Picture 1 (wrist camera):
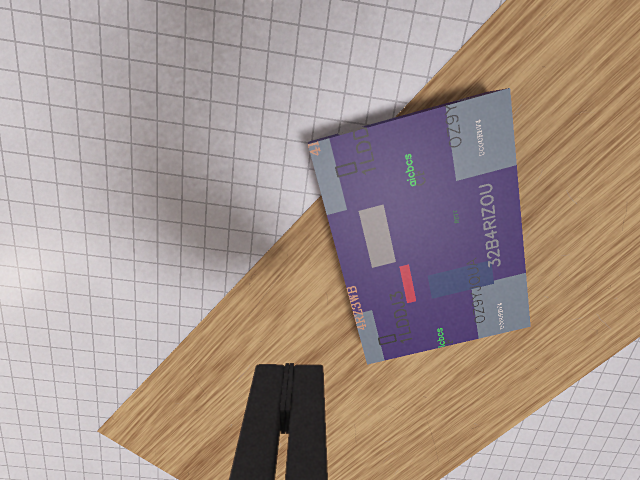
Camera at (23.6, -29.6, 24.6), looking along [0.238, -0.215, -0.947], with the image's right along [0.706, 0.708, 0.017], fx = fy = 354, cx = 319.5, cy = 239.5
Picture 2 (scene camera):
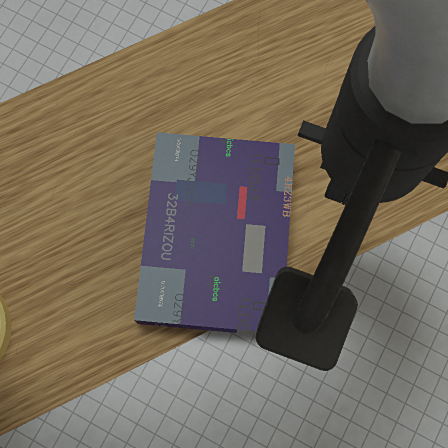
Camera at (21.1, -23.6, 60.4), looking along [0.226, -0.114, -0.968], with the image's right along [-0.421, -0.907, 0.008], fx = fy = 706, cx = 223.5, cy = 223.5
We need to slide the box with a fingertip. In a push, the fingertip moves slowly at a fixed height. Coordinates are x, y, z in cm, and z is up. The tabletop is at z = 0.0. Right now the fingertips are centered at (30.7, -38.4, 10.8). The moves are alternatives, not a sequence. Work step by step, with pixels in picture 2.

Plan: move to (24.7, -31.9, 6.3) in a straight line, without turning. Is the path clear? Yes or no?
Path of the gripper's tip: (346, 197) to (296, 317)
Height above the table: 10.8 cm to 6.3 cm
Nothing is in the way.
Answer: Yes

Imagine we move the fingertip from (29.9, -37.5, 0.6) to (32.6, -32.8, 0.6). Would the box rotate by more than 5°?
Center of mass: (217, 233)
Path: (321, 243) to (259, 238)
Looking along the push, its line passes 0.1 cm right of the center of mass.
That leaves almost no lever to turn it.
Answer: No

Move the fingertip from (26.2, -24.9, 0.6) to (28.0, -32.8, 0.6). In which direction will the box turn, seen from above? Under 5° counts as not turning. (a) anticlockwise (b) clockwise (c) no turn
Center of mass: (217, 233)
Path: (207, 344) to (282, 286)
Looking along the push, its line passes 6.9 cm right of the center of mass.
Pushing on the right turns it counterclockwise.
Answer: a
